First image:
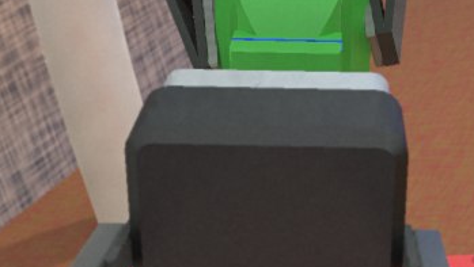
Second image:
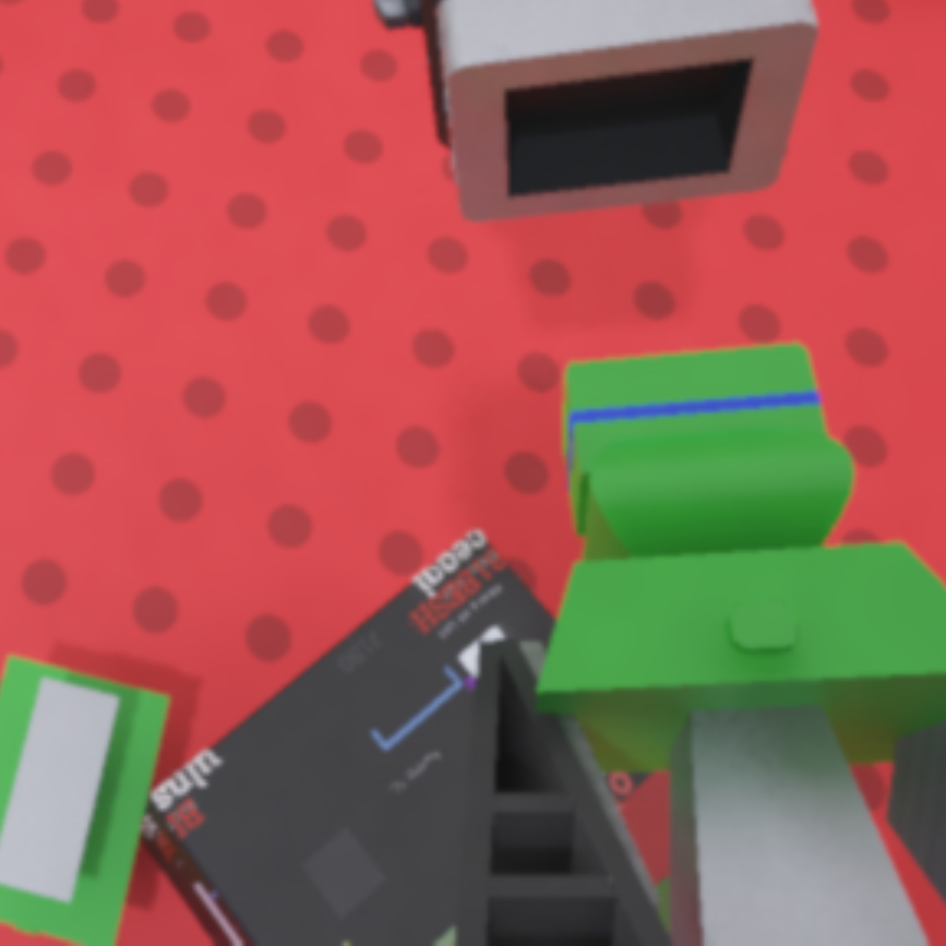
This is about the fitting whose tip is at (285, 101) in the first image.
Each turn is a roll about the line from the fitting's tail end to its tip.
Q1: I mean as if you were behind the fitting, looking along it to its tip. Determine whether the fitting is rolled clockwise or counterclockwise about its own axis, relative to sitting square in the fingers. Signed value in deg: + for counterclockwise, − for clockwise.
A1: 13

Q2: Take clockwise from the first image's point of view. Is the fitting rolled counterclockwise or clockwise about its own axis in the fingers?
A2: Clockwise
